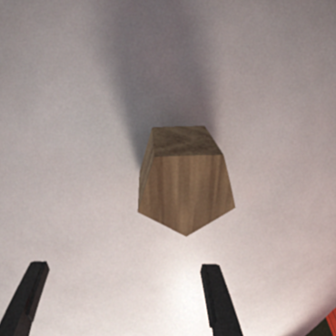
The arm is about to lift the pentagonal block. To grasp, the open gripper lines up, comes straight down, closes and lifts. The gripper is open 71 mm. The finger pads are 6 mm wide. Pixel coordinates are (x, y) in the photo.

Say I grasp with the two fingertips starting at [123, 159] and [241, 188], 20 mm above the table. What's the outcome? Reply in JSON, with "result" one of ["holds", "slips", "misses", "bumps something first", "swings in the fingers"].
{"result": "holds"}
